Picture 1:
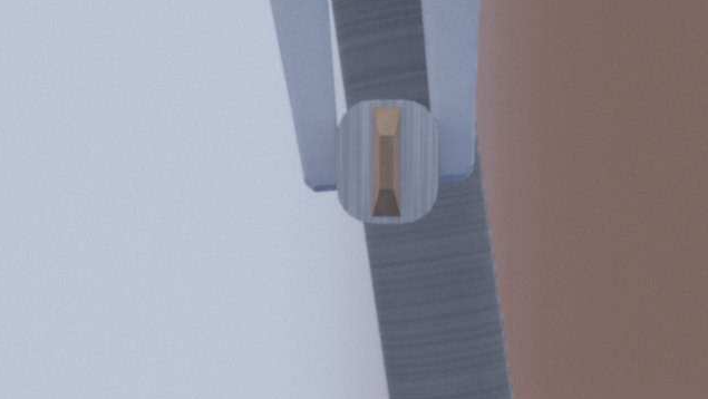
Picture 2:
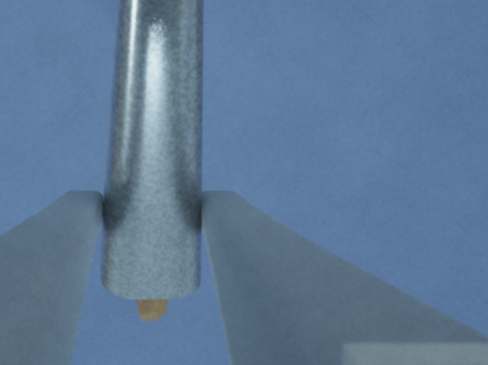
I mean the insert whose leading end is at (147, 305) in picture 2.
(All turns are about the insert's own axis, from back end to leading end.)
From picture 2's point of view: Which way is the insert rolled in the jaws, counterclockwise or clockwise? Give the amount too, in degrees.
counterclockwise, 4 deg
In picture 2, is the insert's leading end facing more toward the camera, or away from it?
away
